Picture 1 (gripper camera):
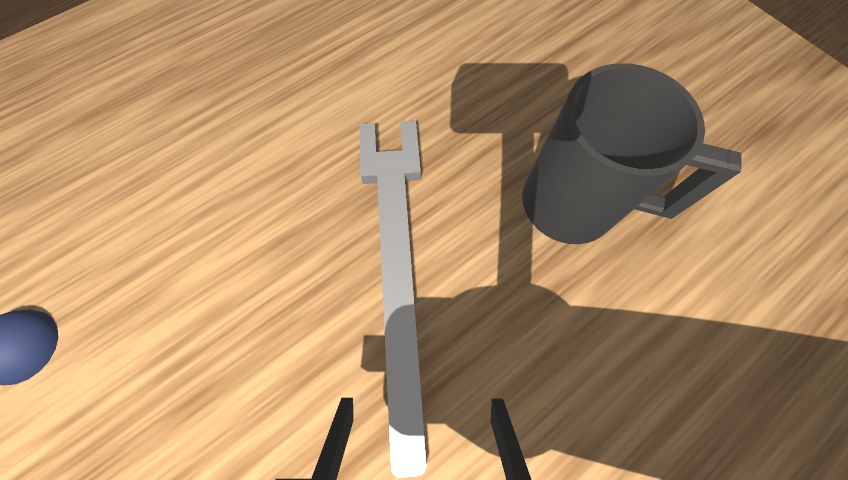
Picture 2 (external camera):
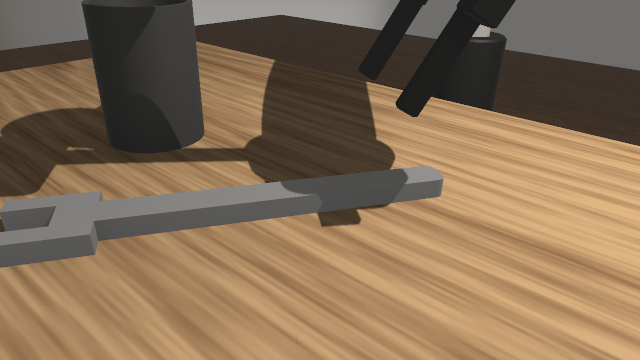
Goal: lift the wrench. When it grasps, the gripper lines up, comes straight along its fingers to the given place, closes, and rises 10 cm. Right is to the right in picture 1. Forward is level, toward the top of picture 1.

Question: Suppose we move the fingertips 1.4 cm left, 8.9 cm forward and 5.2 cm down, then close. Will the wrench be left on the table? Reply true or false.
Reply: false

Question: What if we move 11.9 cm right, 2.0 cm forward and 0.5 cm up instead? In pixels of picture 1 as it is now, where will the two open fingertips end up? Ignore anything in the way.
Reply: (608, 361) and (743, 362)

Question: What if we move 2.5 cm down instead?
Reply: (361, 405) and (482, 406)

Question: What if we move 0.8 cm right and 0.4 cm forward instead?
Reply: (371, 396) and (507, 398)
